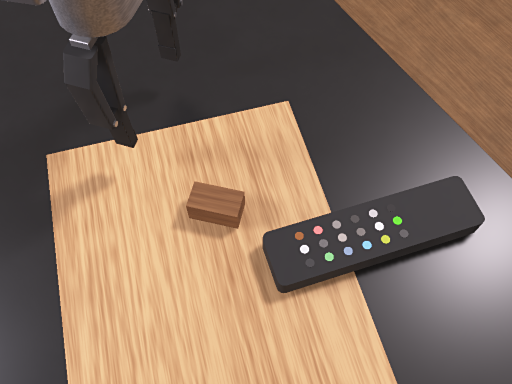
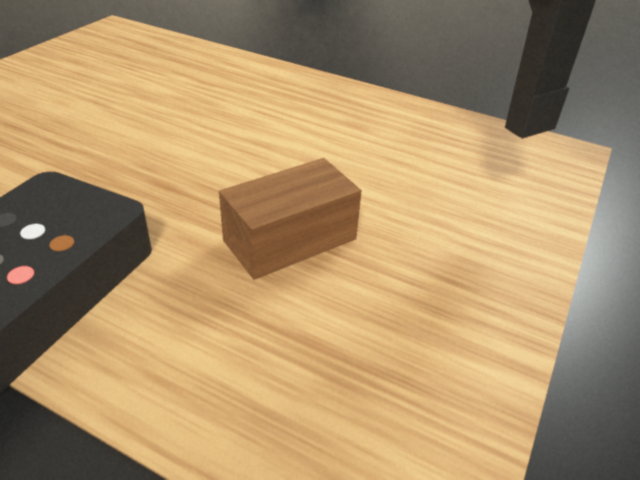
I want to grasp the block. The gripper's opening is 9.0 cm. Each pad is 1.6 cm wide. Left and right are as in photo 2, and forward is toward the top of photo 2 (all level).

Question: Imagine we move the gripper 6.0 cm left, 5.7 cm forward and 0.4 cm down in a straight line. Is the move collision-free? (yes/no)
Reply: yes
